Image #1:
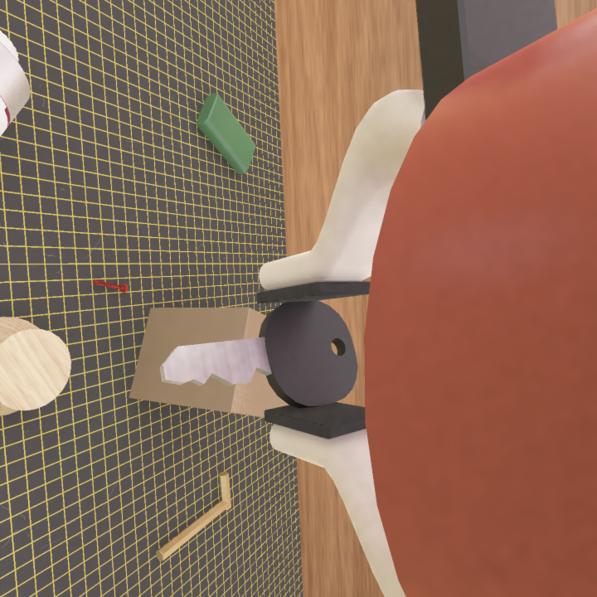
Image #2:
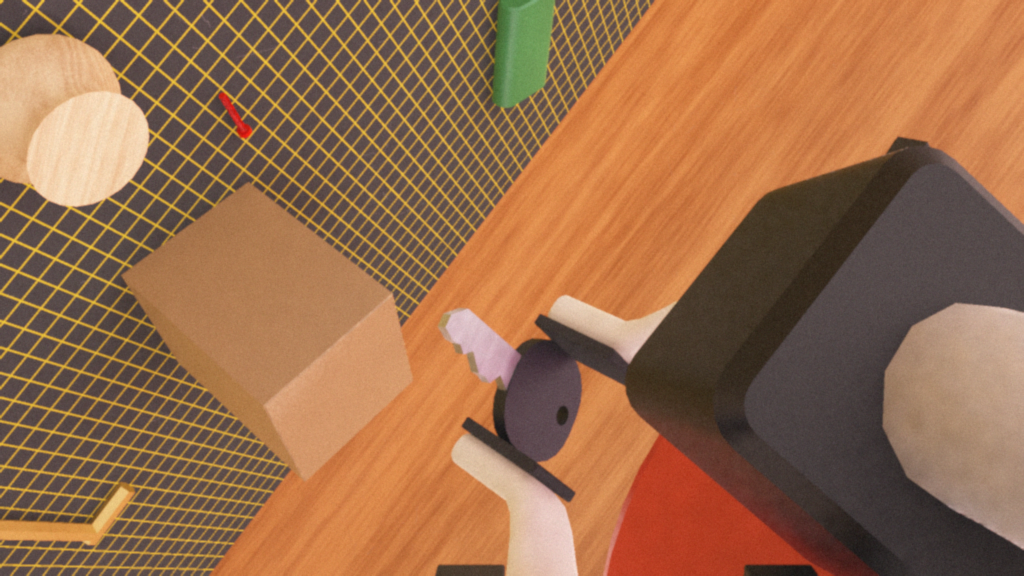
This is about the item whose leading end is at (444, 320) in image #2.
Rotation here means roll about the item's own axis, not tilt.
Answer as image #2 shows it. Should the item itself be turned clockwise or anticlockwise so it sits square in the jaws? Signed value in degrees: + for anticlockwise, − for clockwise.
-16
